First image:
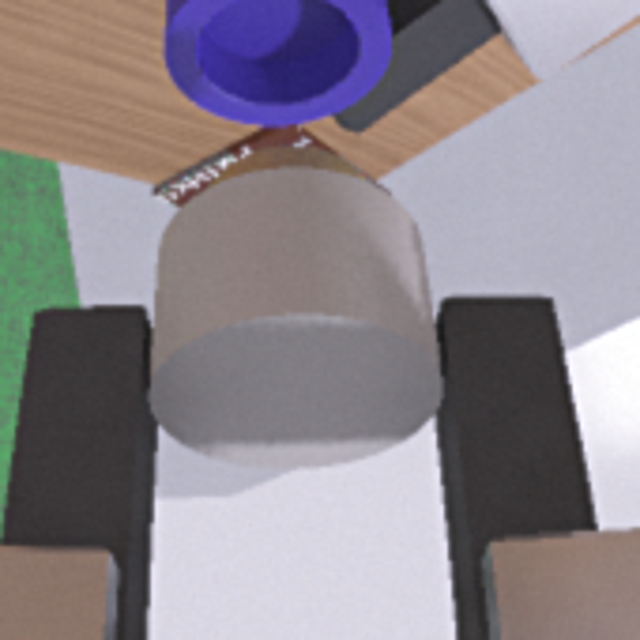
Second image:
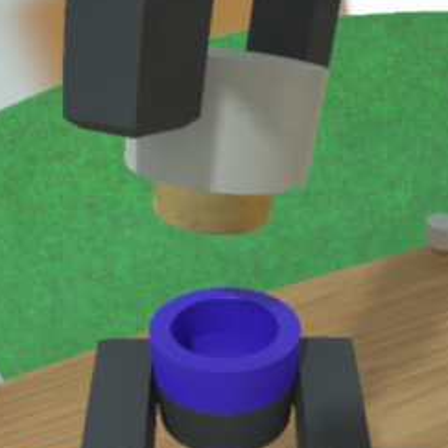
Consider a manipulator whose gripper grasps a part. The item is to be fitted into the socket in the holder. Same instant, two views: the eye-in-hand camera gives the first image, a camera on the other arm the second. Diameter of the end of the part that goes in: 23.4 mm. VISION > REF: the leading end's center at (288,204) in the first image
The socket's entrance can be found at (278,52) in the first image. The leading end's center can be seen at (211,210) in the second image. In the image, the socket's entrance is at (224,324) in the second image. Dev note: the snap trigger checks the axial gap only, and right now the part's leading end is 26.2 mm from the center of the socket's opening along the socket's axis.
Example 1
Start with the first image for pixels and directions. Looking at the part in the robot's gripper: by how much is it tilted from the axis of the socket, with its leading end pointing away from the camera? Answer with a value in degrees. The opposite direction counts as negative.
8
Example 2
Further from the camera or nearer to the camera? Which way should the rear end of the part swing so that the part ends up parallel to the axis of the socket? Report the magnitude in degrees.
Further, 8 deg
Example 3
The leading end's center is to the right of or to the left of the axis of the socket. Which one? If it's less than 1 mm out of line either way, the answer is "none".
none
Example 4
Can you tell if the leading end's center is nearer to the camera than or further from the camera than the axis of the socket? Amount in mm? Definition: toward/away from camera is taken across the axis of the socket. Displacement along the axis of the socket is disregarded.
Further, 3 mm
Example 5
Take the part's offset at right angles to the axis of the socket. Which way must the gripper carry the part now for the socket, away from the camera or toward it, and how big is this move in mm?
Toward the camera, 3 mm.
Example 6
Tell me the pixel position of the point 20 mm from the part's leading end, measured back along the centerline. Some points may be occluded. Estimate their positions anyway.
(293,322)
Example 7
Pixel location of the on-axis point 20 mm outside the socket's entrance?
(284,155)
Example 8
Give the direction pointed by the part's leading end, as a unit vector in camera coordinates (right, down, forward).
[-0.04, -0.84, 0.54]
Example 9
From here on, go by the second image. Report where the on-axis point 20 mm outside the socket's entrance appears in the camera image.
(224,241)
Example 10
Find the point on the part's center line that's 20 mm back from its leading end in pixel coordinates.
(222,113)
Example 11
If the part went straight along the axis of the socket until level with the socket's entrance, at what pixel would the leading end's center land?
(213,320)
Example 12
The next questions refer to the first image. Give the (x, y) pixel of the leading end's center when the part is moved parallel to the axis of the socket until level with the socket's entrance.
(279,66)
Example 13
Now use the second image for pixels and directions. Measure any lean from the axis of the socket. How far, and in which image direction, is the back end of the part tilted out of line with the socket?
7° to the right
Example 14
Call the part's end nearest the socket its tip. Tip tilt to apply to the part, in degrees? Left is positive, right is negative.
-7°
